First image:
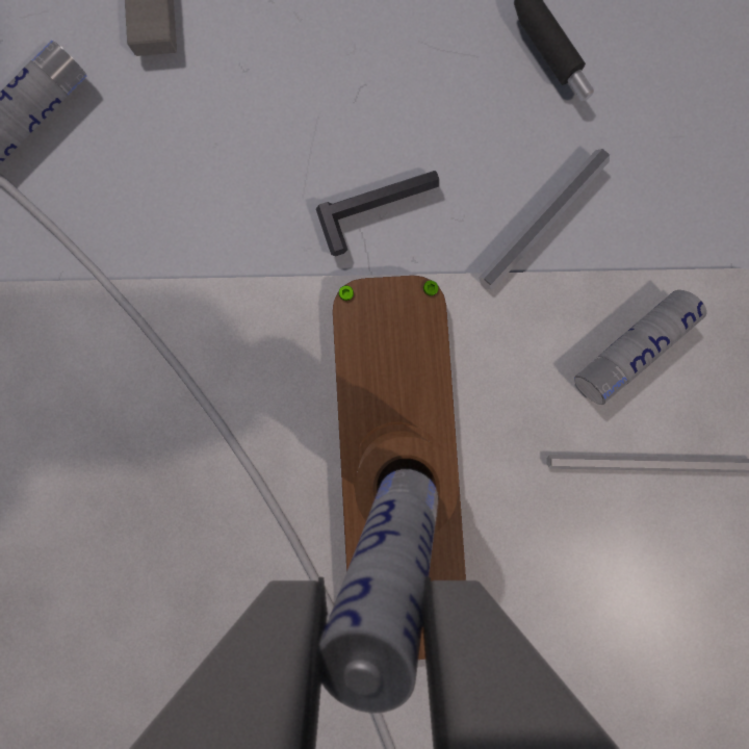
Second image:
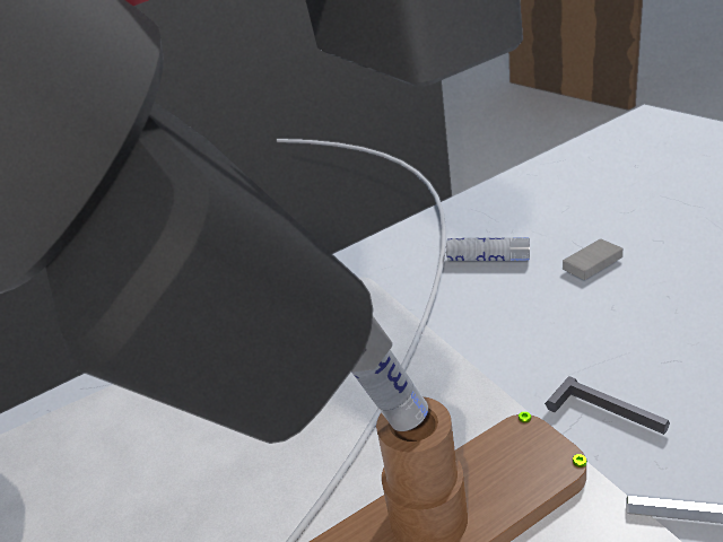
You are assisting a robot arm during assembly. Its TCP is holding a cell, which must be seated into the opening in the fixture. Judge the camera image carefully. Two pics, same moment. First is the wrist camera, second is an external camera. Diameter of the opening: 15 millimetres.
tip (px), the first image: [408, 496]
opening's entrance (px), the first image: [406, 488]
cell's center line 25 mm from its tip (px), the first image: [391, 560]
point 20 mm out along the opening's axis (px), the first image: [413, 505]
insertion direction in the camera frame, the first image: [0.00, 0.07, 1.00]
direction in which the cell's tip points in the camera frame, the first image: [0.19, -0.24, 0.95]
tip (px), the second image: [409, 415]
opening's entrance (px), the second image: [413, 422]
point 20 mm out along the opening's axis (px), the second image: [406, 379]
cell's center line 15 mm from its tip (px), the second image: [388, 385]
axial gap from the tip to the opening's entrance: 4 mm
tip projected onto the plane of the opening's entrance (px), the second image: [411, 424]
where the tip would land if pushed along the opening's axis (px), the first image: [406, 492]
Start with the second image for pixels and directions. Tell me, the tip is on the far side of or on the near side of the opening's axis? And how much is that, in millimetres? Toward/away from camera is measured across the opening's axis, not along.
1 mm to the near side
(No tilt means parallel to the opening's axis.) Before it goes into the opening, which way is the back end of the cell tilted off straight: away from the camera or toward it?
The back end is tilted 3° away from the camera.
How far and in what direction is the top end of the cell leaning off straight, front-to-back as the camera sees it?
3° away from the camera
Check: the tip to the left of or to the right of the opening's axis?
left
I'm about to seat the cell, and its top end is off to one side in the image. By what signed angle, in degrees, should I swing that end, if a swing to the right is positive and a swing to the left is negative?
21°
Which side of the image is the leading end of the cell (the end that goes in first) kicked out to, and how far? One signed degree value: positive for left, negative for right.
-21°
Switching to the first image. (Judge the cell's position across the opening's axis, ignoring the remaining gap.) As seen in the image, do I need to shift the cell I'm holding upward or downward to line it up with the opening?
upward
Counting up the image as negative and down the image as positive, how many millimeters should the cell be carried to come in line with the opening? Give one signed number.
-1 mm
